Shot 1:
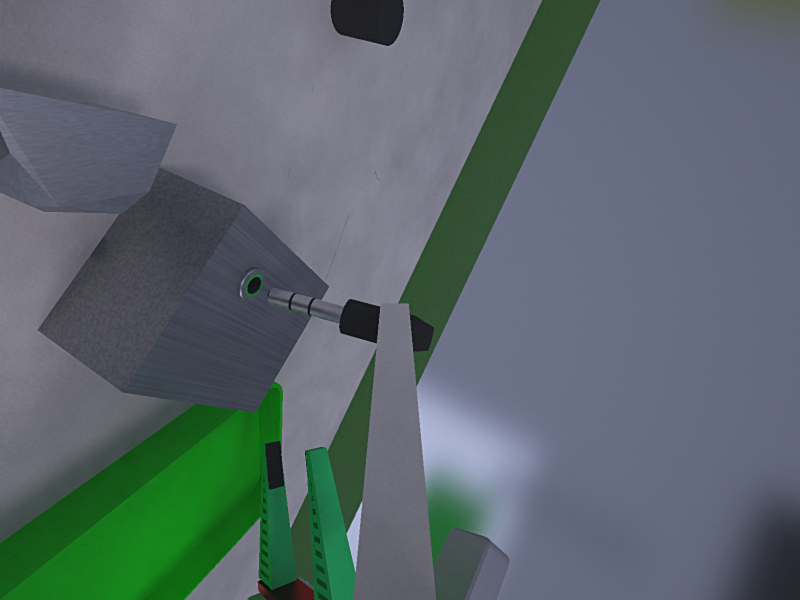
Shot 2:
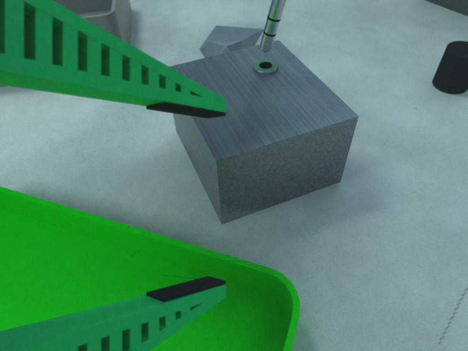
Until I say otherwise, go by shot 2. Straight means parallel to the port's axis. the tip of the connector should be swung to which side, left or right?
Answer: right
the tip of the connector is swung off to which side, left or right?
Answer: left
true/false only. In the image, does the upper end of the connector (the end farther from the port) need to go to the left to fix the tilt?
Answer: true
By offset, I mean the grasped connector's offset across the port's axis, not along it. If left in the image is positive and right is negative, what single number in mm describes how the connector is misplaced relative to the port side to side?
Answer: +0.7 mm
